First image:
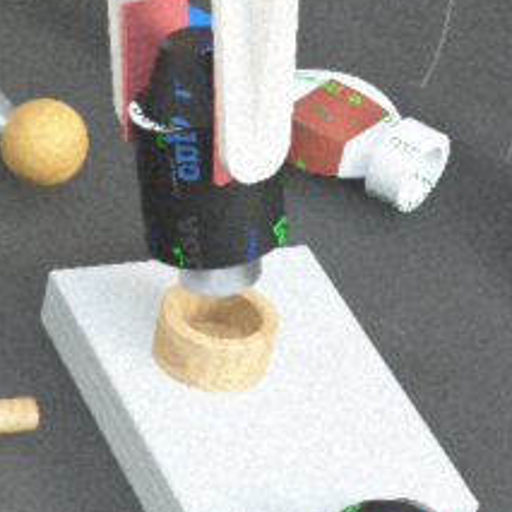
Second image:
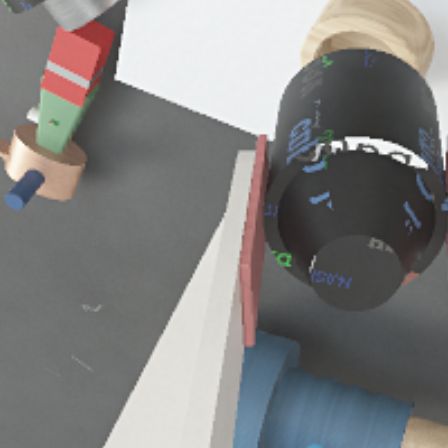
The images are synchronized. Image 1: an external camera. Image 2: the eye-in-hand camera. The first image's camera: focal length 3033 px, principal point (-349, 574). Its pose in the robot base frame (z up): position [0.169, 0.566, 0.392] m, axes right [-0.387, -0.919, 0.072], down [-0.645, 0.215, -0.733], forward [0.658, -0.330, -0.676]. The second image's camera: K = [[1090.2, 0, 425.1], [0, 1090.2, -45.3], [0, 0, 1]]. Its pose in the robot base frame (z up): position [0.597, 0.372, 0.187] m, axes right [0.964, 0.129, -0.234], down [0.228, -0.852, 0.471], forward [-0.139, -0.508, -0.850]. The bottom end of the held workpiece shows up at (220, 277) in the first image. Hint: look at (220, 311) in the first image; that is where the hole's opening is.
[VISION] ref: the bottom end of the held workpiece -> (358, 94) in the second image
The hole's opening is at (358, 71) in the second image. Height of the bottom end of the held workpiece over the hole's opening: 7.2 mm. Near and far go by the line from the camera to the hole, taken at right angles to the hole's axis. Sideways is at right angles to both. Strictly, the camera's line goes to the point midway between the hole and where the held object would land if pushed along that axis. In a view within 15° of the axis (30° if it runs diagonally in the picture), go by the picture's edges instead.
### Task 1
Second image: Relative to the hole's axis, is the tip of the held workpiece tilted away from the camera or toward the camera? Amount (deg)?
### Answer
away, 14°

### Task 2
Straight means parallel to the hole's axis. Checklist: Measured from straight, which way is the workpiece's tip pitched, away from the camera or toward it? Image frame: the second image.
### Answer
The tip is pitched 14° away from the camera.

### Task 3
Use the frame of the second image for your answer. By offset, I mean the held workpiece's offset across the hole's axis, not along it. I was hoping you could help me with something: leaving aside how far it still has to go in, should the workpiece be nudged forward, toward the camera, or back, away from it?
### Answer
back

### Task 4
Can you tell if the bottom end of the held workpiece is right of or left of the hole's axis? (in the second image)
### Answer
right

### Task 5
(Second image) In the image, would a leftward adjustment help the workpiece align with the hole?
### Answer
Yes

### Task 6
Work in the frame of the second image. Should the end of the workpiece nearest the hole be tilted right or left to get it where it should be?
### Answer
right

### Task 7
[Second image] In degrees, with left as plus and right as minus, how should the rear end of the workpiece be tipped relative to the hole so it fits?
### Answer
+12°
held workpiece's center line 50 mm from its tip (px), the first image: (195, 48)
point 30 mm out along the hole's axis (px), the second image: (307, 173)
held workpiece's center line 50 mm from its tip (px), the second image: (356, 264)
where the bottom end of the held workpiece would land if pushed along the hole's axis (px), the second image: (369, 72)
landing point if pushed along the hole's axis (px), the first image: (213, 306)
